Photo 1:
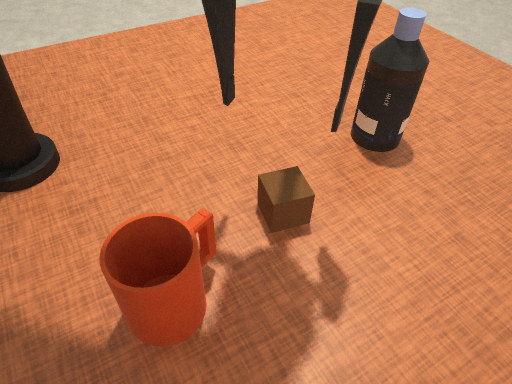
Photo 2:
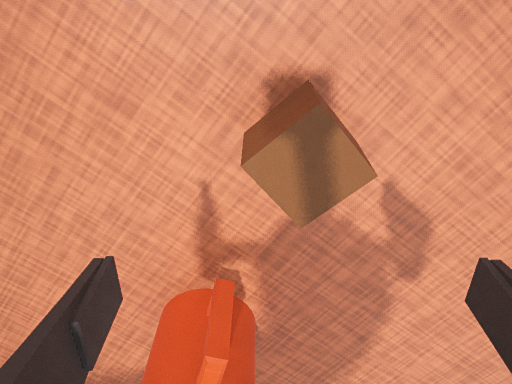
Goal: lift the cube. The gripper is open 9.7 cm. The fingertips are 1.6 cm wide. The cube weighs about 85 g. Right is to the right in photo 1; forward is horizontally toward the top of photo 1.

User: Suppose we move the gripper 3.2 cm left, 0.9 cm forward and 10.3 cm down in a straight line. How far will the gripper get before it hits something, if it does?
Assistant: About 8.5 cm
